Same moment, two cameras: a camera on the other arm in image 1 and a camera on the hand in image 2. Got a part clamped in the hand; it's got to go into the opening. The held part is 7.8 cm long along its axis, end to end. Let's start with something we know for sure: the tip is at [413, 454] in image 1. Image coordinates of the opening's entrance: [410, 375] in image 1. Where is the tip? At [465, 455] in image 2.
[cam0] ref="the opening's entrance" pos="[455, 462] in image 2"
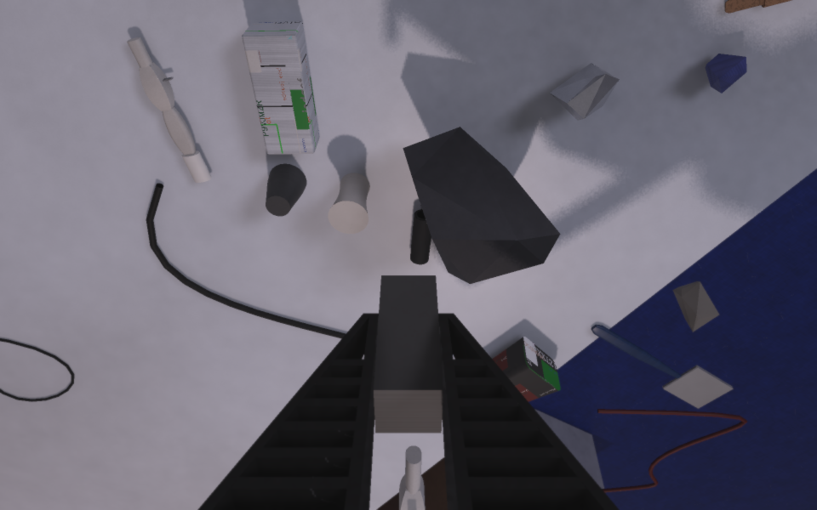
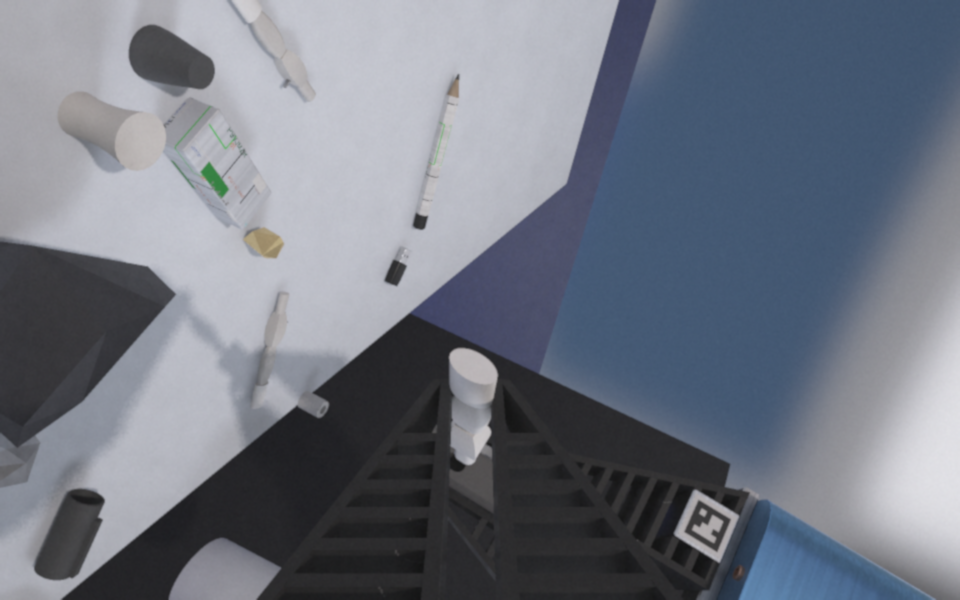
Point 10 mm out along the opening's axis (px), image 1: [409, 400]
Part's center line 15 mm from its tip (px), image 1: [412, 487]
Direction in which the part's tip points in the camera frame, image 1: [0.02, -0.84, -0.54]
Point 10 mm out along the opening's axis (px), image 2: [454, 455]
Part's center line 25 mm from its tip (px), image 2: [467, 434]
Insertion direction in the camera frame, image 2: [-0.01, 0.42, 0.91]
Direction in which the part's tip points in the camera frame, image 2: [-0.04, 0.43, 0.90]
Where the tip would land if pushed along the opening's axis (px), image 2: [466, 472]
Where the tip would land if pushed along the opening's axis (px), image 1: [414, 389]

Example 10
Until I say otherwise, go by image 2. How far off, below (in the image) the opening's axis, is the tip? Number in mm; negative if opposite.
3.5

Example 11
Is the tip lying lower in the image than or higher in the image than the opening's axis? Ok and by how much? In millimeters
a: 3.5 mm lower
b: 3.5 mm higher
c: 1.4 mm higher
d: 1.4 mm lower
a

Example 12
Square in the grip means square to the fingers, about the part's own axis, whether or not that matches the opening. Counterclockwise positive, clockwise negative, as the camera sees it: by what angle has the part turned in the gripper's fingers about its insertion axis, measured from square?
-31.7°

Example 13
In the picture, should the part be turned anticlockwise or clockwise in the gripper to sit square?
anticlockwise

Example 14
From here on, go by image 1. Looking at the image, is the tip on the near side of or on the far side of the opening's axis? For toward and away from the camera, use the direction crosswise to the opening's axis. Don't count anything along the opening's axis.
Near side

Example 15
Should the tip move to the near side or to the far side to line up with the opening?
Far side
